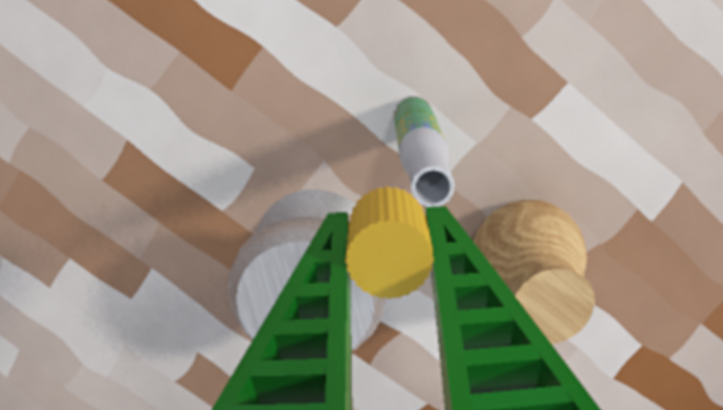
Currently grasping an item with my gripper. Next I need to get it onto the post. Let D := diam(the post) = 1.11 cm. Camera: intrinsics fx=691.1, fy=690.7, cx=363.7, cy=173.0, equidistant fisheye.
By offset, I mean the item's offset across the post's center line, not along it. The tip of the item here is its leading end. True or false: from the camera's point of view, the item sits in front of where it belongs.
False

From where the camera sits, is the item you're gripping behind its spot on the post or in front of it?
Behind

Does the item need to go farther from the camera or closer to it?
Closer to the camera, by 1 mm.

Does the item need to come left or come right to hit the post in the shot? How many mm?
Right, 12 mm

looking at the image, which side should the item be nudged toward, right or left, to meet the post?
right

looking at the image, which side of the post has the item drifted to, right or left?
left
